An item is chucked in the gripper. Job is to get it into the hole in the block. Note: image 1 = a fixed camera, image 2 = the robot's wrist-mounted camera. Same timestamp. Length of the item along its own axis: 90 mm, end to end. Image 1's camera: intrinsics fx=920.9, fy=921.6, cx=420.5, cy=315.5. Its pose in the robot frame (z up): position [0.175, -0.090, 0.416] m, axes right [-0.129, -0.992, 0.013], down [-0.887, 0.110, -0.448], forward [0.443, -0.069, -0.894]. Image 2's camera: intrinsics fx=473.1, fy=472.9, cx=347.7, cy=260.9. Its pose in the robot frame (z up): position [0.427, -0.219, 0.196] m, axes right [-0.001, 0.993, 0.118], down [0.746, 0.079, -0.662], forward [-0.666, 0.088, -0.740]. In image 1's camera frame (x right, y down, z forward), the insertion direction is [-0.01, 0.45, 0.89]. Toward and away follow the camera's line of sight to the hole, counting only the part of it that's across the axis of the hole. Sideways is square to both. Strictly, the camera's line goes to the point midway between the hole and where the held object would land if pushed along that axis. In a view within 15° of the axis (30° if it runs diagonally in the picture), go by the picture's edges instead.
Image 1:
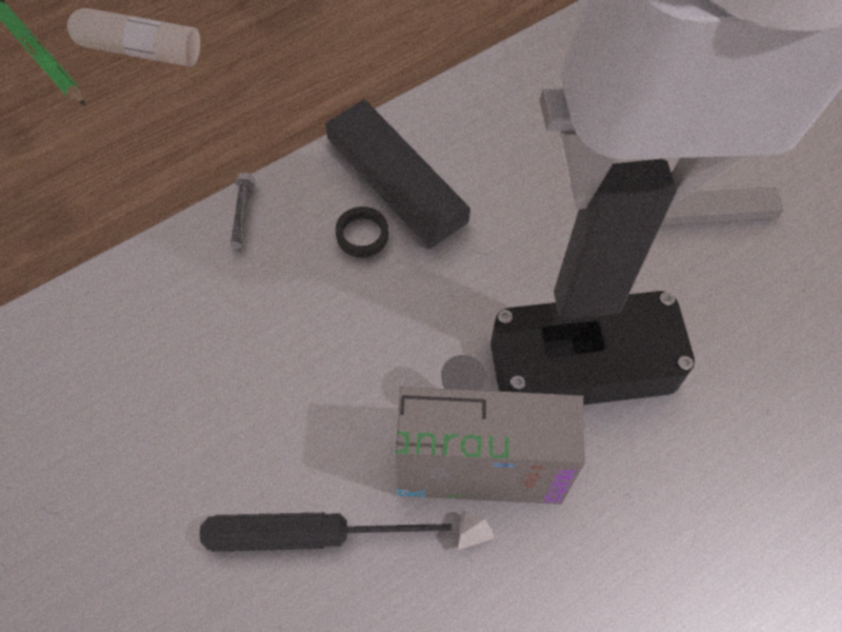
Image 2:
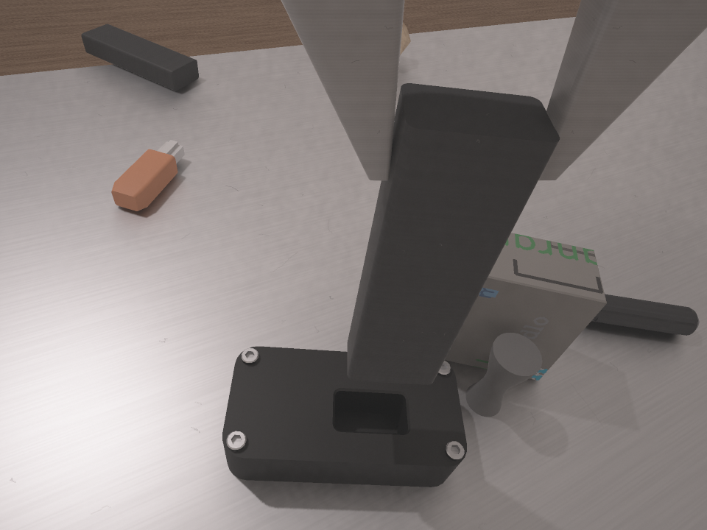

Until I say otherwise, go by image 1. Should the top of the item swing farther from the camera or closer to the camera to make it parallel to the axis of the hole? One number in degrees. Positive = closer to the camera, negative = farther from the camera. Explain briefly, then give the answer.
Tip at x=587, y=300
50 mm back along its center line: x=610, y=240
If it were straight, that would be at x=609, y=240
The difference has a component of 0.2 px farther from the camera
At about 2.18 px/mm, that's 0.2 / 2.18 = 0.1 mm
Its top leans asin(0.1 / 50) = 0° that way
So: 0
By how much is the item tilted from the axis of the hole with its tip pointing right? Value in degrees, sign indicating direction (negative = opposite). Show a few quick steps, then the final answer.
Tip at x=587, y=300
50 mm back along its center line: x=610, y=240
If it were straight, that would be at x=609, y=240
The difference has a component of 0.5 px right
At about 2.62 px/mm, that's 0.5 / 2.62 = 0.2 mm
Its top leans asin(0.2 / 50) = 0° that way
So: 0
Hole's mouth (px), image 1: x=573, y=337
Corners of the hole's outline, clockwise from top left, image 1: x=541, y=325, x=598, y=319, x=606, y=349, x=547, y=356
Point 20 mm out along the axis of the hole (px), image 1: x=580, y=318
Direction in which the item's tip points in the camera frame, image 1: [-0.02, 0.45, 0.89]
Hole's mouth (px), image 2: x=371, y=410
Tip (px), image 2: x=389, y=360
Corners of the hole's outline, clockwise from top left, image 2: x=335, y=389, x=405, y=393, x=409, y=433, x=334, y=429
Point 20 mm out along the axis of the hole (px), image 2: x=380, y=386
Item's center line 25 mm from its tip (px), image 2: x=405, y=316
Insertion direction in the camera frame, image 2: [-0.12, 0.66, 0.74]
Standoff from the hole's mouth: 38.0 mm
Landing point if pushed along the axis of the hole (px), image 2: x=371, y=410
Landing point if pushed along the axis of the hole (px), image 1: x=573, y=337
